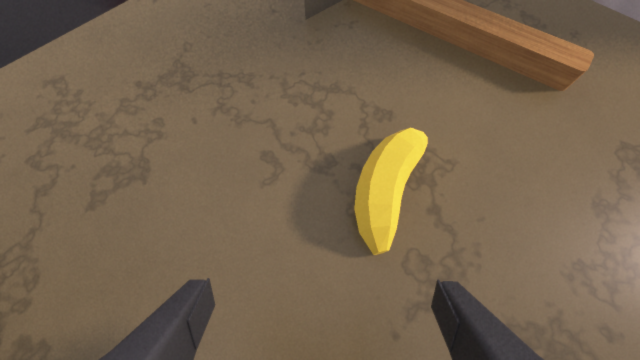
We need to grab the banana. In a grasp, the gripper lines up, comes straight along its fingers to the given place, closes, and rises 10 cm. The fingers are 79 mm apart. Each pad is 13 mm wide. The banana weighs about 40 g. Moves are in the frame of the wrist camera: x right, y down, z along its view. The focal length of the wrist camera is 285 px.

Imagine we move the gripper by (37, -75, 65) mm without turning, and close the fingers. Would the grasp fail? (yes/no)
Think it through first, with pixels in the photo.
Open fingertips: (317, 120) and (452, 120)
Their height above the table: 48 mm
Way in: clear.
Between the pads: nothing. They close 23 mm to the side of it.
Answer: yes

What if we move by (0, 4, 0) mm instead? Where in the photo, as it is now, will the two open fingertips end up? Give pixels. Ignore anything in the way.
(212, 304) and (433, 305)

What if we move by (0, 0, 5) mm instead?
(217, 286) and (428, 287)

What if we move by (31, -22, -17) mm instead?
(294, 242) and (561, 243)

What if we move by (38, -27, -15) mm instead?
(318, 223) and (578, 225)

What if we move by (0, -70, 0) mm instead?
(212, 97) and (433, 97)

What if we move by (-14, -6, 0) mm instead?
(173, 274) and (394, 275)
